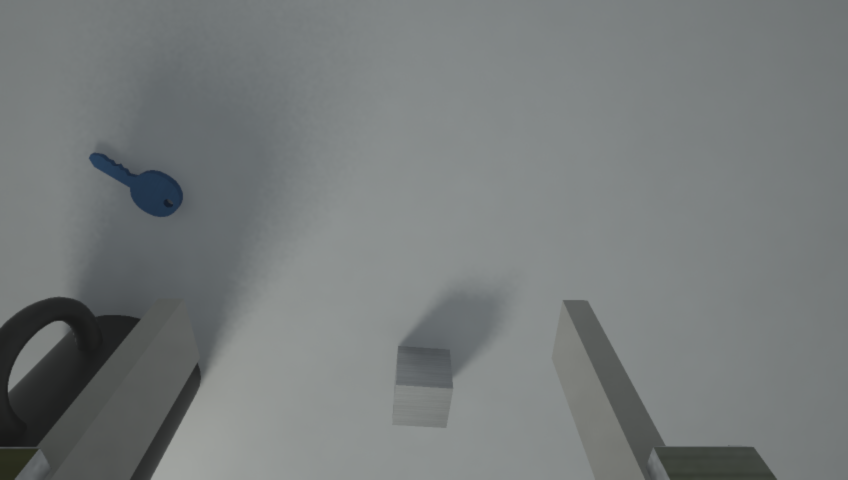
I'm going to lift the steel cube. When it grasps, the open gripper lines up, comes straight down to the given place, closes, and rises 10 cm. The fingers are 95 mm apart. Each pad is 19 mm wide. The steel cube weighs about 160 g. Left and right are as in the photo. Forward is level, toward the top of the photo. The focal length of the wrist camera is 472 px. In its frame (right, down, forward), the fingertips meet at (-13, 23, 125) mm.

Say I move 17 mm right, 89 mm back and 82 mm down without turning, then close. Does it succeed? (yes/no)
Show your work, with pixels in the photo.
Open fingertips: (337, 360) and (524, 360)
Their height above the table: 10 mm
Way in: clear.
The fingers overlap it by 17 mm from their tips.
Width at the pads: 27 mm
Once gripped, the pads press on it head-on.
Weight: about 160 g
Center of mass: (421, 386), 11 mm horizontally from the middle of where it's gripped
The pads can hold that.
Answer: yes
